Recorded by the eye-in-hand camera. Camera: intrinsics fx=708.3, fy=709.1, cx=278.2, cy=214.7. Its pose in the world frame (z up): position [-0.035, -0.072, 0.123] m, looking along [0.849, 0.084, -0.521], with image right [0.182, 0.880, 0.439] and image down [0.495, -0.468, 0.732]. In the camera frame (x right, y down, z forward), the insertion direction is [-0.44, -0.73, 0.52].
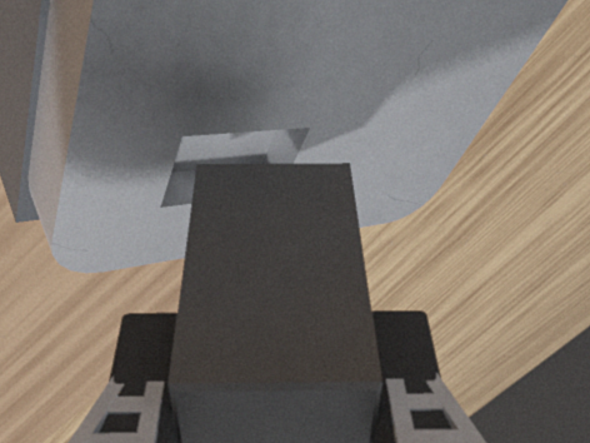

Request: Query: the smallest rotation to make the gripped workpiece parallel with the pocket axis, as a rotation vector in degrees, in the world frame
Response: [-21, 19, 0]

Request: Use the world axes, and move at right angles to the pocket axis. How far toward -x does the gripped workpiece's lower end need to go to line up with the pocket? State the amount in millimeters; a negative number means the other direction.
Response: -3

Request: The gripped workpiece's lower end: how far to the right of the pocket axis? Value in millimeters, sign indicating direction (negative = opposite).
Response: 3

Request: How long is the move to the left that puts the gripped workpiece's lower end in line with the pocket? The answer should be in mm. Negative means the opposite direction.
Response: 3

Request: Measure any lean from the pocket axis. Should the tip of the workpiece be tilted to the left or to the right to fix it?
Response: The tip should be tilted to the left.

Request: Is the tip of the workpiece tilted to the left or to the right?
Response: The tip is tilted to the right.

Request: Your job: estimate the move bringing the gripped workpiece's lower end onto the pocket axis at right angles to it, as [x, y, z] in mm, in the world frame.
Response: [3.4, -2.3, 0.0]

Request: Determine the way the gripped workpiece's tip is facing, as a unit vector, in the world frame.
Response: [0.32, 0.36, -0.88]

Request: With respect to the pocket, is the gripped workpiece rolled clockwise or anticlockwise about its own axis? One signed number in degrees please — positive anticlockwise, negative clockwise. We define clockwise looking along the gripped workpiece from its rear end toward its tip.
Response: 18

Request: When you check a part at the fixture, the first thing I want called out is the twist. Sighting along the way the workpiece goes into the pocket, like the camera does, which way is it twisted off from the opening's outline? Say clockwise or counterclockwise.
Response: counterclockwise

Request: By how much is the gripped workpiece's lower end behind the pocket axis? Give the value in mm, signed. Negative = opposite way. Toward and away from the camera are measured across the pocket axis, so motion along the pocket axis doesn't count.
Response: -3

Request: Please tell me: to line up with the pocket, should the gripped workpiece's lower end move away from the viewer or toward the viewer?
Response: Away

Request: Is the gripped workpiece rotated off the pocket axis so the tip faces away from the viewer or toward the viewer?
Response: Away

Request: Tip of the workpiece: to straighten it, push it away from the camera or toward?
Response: Toward

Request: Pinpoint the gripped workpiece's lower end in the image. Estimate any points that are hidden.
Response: [273, 199]

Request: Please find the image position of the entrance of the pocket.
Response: [235, 167]

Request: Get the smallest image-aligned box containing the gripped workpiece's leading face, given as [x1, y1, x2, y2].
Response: [201, 163, 345, 232]

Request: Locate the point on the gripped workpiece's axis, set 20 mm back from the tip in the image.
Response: [274, 291]

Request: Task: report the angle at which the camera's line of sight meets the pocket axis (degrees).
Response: 54

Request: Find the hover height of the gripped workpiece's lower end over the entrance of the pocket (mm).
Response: 12

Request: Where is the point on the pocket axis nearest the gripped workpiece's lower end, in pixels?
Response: [264, 217]

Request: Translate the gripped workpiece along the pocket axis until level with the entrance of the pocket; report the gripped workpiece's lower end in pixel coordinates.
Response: [243, 149]

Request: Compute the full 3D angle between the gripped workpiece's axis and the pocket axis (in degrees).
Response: 29
